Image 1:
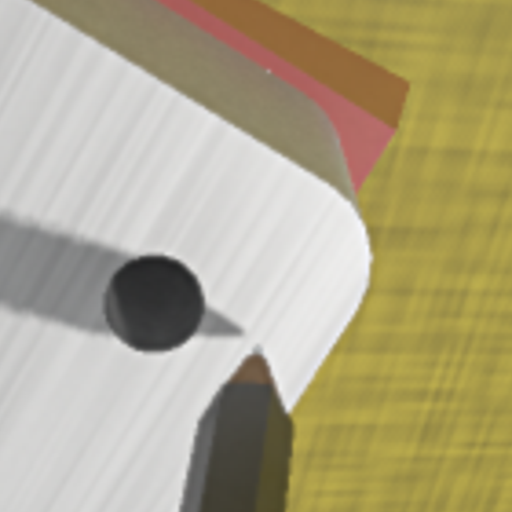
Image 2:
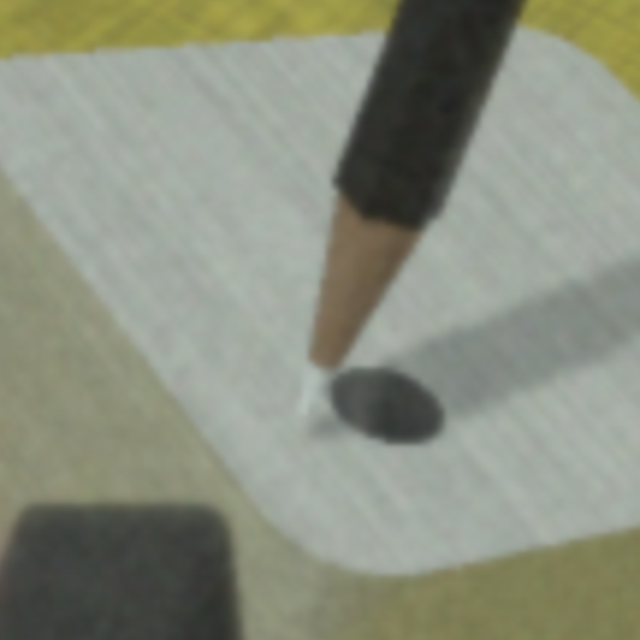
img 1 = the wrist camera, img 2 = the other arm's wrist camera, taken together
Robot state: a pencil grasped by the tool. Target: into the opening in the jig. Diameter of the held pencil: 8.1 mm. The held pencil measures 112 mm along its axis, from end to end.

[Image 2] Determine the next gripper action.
Tilt the pencil's back end 5 deg to the near side, pivoting on its leading end. Move the pencil 5.6 mm right and 8.1 mm to the far side. Then push it straight in.
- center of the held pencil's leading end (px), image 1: (258, 348)
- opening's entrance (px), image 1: (154, 304)
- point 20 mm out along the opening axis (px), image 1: (155, 382)
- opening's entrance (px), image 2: (387, 405)
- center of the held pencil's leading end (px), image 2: (304, 412)
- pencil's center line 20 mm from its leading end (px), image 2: (393, 182)
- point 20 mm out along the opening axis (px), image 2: (464, 193)
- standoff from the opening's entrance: 2.9 mm
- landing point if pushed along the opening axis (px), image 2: (294, 442)
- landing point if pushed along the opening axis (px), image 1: (256, 338)
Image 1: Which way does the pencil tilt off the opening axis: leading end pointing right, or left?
right
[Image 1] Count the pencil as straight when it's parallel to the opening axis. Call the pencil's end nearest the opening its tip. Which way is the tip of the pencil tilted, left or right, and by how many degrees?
Right, 5 degrees
